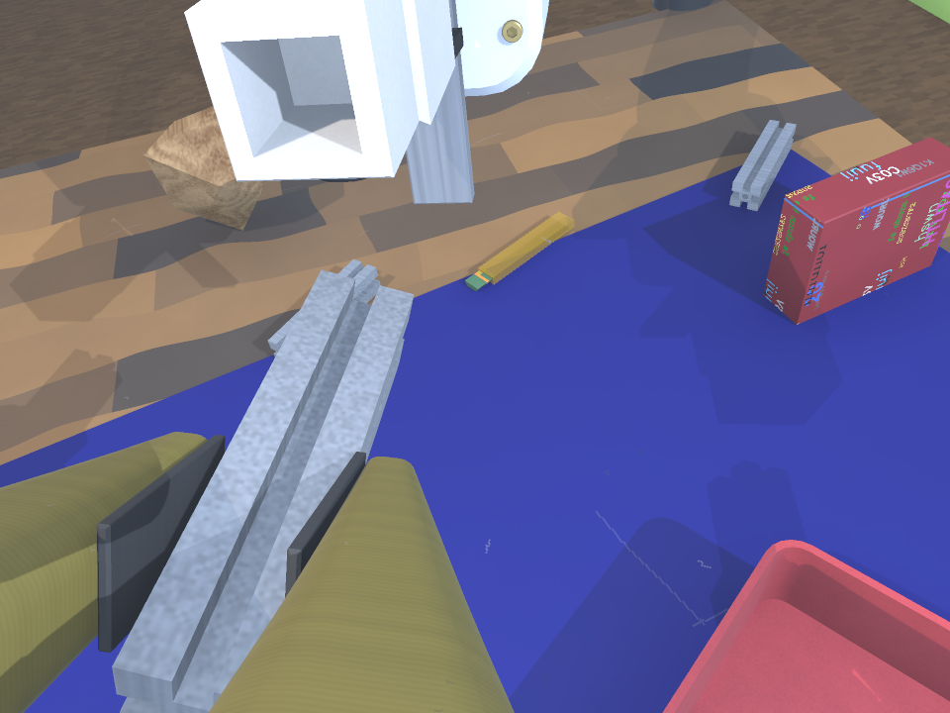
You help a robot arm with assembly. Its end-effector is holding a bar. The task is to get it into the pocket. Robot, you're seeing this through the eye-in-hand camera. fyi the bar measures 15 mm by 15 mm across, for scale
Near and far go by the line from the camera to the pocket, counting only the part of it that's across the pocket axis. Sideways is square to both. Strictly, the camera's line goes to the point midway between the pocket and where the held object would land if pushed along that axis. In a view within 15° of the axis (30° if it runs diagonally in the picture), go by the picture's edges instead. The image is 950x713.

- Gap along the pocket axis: 5.0 mm
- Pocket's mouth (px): (293,100)
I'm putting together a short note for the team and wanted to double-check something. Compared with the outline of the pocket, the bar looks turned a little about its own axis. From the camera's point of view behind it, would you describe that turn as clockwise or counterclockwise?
Clockwise
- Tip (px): (361,318)
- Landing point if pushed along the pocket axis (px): (368,300)
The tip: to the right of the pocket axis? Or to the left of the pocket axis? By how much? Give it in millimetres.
Right, 24.0 mm
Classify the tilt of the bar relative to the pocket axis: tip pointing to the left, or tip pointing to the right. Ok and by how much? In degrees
Right, 1°
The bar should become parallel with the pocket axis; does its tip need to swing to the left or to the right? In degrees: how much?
Left, 1°
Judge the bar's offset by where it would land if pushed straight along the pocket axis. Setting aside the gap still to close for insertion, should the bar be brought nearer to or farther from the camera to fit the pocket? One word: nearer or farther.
nearer
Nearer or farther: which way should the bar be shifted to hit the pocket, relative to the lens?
Nearer
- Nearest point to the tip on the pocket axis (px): (282,114)
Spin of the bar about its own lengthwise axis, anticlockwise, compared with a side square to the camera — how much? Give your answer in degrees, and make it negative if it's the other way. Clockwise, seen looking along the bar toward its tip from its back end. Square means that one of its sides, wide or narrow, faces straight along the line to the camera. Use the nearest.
10
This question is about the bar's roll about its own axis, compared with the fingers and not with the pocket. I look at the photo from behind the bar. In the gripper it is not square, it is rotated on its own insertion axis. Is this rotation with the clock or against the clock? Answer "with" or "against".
with
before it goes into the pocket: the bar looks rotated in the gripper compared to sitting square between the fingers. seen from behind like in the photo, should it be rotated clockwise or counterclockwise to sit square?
counterclockwise
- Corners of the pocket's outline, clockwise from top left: (219,42), (339,35), (362,154), (253,157)
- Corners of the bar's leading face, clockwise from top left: (321,269), (414,294), (399,363), (313,340)
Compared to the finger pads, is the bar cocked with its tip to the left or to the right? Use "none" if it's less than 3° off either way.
none
